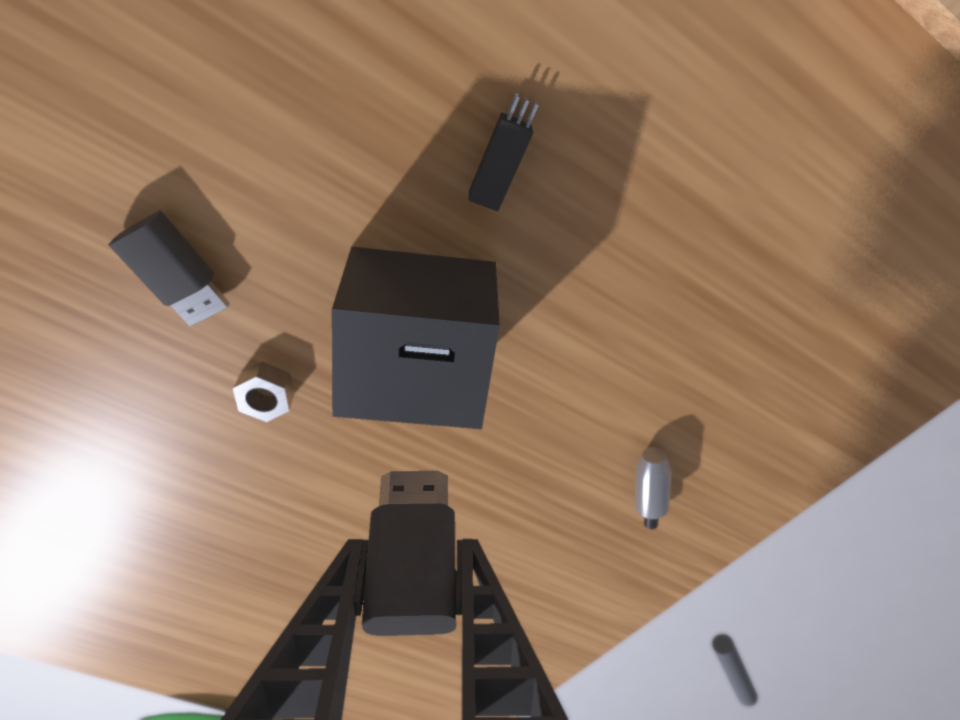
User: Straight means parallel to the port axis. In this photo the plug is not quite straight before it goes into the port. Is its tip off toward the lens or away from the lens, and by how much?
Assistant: Toward the lens, 12°
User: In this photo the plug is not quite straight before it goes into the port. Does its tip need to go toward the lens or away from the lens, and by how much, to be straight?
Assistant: Away from the lens, 12°
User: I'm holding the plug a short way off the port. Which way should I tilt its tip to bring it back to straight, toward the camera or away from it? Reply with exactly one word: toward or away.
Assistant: away
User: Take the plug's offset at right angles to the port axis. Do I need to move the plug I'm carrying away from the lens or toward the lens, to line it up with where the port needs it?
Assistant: I need to move it toward the lens.
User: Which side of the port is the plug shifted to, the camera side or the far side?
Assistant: The far side, 2 mm.
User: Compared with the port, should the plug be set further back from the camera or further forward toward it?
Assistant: Further forward
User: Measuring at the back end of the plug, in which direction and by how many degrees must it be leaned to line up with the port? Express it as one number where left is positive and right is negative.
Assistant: +3°
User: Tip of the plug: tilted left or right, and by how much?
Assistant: Left by 3°
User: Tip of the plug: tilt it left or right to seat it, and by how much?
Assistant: Right by 3°
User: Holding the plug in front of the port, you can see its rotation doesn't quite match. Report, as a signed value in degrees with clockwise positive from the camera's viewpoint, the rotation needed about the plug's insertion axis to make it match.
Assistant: +6 degrees
